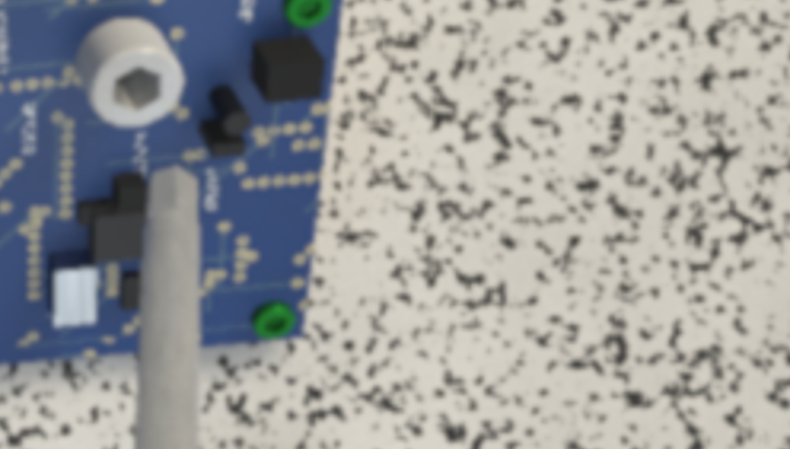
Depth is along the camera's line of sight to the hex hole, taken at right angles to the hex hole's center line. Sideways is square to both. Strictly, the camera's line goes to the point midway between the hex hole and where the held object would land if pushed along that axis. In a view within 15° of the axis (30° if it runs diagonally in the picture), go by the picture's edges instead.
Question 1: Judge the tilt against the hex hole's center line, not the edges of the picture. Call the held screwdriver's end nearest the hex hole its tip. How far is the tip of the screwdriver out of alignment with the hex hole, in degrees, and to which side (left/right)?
15 degrees, right
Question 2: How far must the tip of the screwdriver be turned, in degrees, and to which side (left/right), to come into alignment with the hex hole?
15 degrees, left
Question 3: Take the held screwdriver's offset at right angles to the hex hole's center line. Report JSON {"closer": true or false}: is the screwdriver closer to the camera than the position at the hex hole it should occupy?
{"closer": false}
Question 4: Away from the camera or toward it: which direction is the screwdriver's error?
Away from the camera.
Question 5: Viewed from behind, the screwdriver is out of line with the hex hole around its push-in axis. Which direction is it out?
Clockwise
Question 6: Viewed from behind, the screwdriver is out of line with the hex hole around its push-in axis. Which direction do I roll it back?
Counterclockwise
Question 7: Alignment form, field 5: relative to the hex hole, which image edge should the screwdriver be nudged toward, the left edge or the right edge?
Right edge
